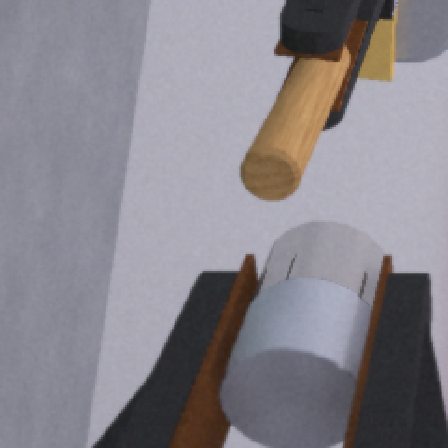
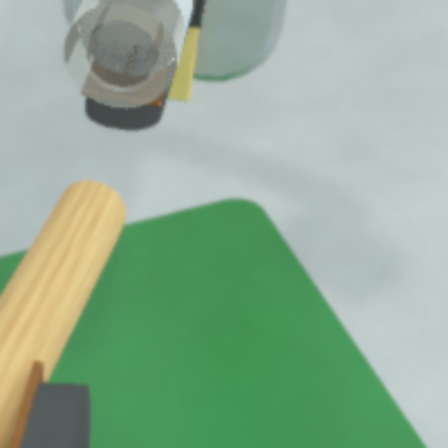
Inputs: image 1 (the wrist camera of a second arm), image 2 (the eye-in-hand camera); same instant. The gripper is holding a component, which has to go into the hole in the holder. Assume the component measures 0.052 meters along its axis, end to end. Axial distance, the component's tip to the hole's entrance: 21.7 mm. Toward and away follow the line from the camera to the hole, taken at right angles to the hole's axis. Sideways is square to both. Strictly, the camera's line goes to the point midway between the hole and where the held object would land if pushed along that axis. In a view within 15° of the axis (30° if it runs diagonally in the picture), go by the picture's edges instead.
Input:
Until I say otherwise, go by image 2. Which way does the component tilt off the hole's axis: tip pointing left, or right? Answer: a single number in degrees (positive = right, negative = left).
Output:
6

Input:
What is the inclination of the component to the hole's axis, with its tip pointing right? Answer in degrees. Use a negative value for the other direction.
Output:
6

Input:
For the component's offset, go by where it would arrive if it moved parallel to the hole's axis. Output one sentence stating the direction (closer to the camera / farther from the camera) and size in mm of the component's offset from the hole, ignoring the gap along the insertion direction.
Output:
The component is 12.9 mm farther from the camera.

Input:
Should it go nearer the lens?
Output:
Yes

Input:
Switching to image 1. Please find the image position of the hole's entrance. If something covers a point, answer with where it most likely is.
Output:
[329, 270]

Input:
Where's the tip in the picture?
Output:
[269, 176]

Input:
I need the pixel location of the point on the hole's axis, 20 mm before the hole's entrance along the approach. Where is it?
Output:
[352, 187]

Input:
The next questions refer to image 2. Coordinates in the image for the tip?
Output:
[94, 207]

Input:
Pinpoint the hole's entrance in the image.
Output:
[120, 57]

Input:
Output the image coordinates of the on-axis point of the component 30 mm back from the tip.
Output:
[24, 336]

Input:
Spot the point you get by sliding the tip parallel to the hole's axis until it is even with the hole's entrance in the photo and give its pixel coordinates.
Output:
[117, 135]

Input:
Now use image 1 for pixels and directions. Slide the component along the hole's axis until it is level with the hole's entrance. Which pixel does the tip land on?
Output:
[232, 265]

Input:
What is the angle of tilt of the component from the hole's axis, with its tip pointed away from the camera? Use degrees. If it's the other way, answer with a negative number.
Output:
-6

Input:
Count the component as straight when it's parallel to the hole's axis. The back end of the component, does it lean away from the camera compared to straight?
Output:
Yes
